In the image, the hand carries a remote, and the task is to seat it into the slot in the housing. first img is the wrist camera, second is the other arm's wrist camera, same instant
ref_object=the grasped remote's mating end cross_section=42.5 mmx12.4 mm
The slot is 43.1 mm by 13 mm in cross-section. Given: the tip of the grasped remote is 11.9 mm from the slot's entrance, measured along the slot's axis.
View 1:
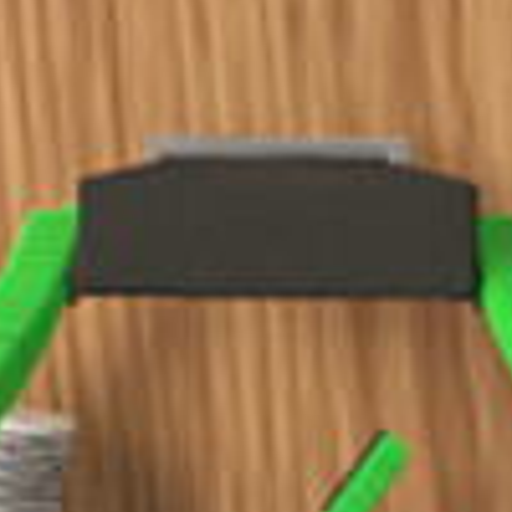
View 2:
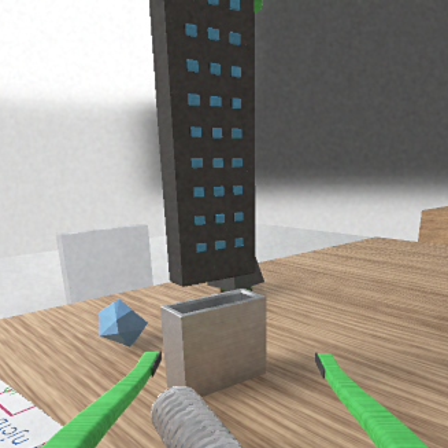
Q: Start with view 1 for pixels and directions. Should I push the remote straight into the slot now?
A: Yes. It's lined up and straight, so guide it straight in.
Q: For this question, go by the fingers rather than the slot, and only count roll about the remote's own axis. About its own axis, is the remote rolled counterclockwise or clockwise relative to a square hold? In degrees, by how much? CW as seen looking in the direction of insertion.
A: 0°
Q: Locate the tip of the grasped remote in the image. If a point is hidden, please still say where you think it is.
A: (277, 193)
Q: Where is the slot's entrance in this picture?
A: (277, 190)
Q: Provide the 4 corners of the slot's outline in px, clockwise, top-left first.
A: (166, 155), (389, 158), (388, 225), (165, 223)
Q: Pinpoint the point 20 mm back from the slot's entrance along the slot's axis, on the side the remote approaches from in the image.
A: (277, 194)
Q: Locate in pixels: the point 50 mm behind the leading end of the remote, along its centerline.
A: (277, 204)
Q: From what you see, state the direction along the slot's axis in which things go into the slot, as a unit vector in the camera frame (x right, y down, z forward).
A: [-0.02, 0.02, 1.00]
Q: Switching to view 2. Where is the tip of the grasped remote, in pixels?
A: (214, 277)
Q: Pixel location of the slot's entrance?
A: (214, 300)
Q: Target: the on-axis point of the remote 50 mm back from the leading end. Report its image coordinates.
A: (209, 170)
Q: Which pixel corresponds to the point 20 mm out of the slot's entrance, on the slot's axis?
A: (213, 261)
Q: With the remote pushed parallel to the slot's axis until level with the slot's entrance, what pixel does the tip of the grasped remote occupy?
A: (214, 300)
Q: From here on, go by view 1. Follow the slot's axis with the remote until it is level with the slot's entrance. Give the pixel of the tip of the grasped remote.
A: (277, 190)
